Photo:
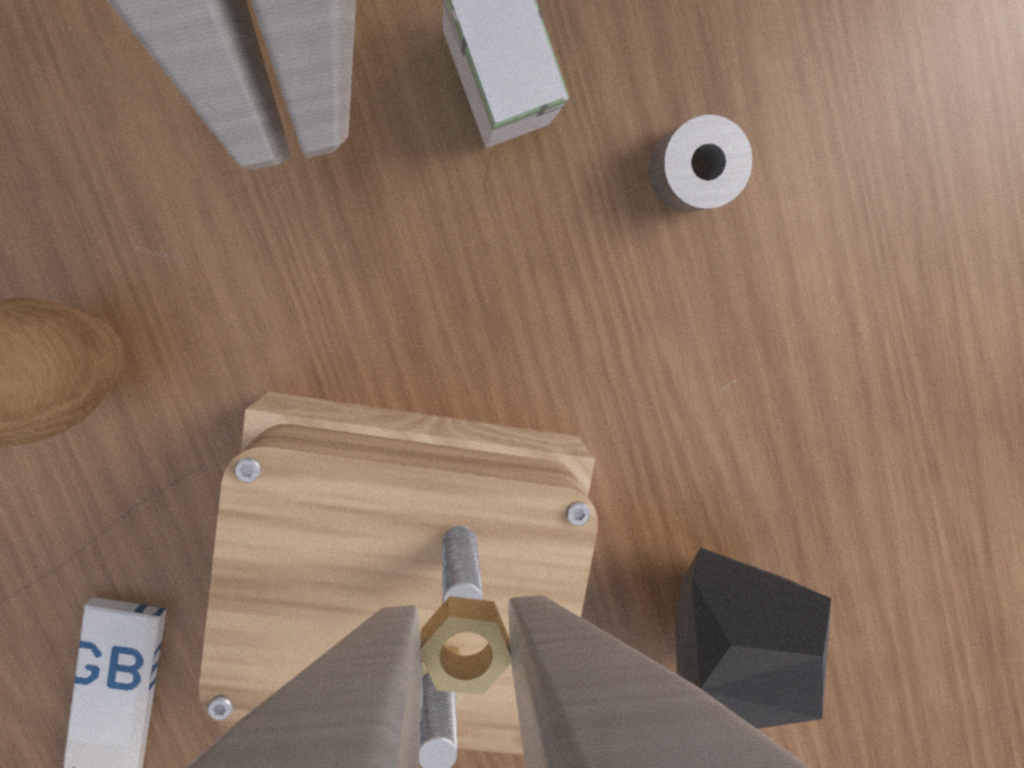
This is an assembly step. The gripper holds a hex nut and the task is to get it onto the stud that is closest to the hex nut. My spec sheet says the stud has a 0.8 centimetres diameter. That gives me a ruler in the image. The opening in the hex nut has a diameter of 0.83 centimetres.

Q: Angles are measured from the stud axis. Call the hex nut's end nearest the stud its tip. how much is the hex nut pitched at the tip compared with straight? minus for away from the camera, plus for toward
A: +3°

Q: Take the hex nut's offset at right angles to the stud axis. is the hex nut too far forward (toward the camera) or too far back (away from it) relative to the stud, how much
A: too far forward, 3.1 mm

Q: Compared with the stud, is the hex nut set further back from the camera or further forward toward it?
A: Further forward

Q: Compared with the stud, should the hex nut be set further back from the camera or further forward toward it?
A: Further back
